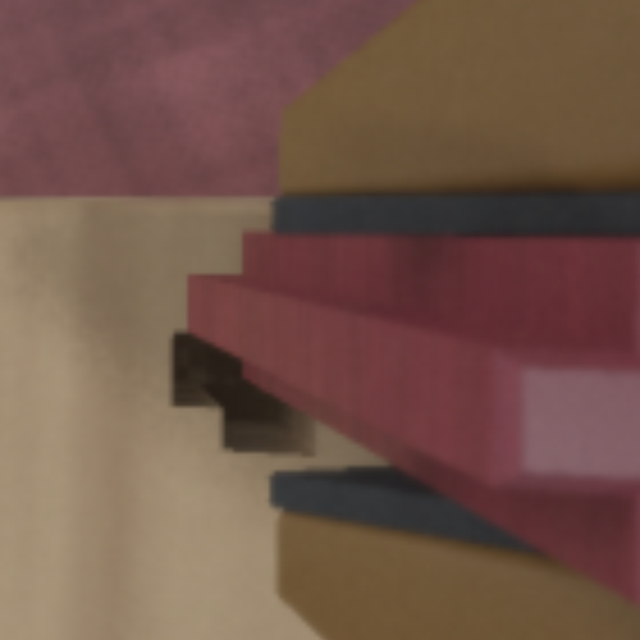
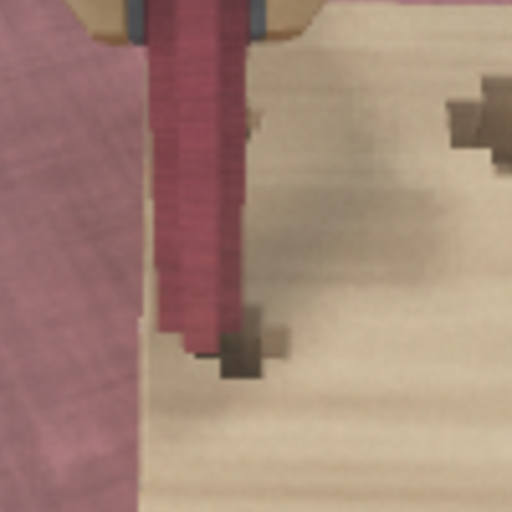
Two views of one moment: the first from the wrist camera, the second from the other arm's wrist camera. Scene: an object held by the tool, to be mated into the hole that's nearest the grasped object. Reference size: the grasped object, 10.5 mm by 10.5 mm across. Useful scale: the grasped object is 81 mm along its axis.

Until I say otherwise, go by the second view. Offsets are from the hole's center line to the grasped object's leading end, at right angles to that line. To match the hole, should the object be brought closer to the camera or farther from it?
Farther
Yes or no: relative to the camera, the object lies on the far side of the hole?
No
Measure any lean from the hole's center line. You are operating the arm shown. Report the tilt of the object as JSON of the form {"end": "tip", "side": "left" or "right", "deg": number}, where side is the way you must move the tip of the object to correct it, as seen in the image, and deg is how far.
{"end": "tip", "side": "left", "deg": 2}
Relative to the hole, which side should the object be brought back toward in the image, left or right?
Right
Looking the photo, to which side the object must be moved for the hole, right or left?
Right
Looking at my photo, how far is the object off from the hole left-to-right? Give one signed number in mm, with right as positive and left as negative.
-5.5 mm
